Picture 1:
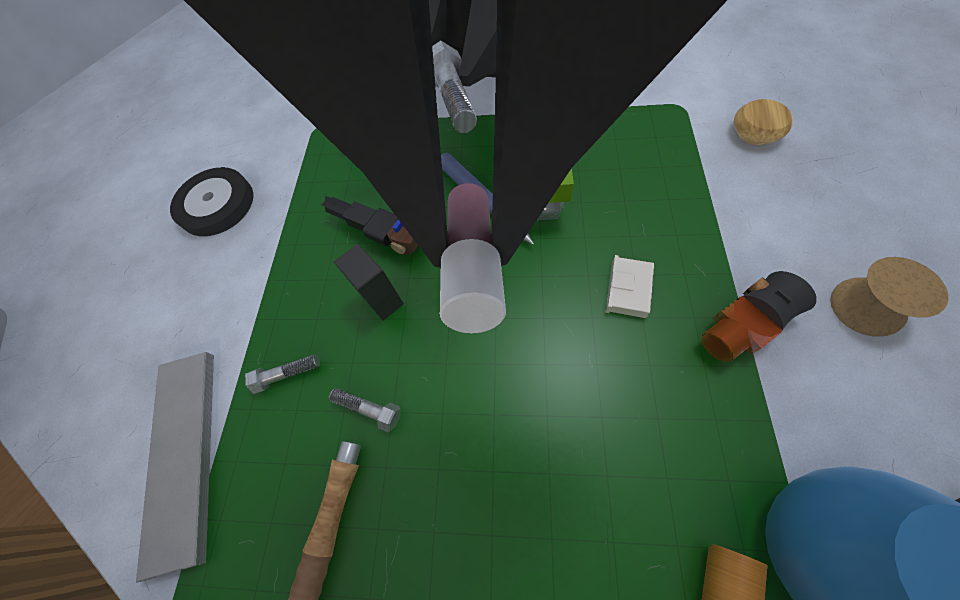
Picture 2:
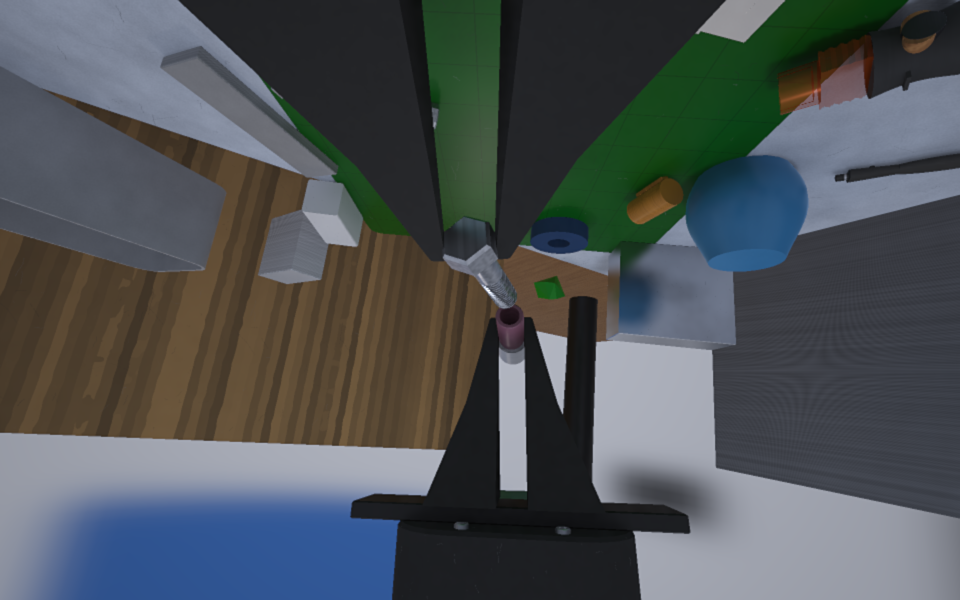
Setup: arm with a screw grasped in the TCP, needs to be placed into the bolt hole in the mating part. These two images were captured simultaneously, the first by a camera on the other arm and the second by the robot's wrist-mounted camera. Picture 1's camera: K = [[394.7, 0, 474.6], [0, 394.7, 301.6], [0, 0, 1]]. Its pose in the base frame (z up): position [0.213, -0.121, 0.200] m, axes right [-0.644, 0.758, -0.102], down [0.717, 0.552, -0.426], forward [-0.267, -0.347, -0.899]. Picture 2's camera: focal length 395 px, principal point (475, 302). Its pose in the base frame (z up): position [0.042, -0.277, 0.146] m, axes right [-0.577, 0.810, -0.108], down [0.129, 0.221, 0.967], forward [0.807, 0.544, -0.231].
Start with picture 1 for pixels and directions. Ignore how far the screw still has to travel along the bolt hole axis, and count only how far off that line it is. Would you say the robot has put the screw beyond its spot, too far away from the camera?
No

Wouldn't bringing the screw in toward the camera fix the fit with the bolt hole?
No

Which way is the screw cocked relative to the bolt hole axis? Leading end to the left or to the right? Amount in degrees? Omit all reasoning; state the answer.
right, 12°

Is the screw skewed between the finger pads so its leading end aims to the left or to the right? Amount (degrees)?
right, 19°

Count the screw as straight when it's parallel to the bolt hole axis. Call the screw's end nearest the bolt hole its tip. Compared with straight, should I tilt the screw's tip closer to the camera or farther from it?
Closer to the camera.

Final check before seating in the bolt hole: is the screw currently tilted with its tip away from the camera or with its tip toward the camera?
It is tilted with its tip 6° away from the camera.

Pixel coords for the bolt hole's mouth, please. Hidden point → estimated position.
(468, 199)

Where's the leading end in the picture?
(465, 122)

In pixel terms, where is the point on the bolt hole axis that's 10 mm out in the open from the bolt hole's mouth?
(467, 179)

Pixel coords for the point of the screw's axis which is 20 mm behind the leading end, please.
(451, 89)

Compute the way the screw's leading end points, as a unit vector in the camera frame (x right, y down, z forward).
[0.24, 0.81, -0.53]

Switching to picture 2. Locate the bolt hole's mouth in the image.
(509, 315)

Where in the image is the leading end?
(506, 297)

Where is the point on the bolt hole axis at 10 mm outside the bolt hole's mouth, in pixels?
(508, 304)

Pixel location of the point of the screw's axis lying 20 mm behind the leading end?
(488, 272)

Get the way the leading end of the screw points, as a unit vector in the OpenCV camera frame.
[0.32, 0.36, 0.88]

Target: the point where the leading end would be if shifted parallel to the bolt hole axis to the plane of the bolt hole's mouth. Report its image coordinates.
(509, 332)

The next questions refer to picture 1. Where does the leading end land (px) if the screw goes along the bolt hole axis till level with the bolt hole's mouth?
(467, 176)
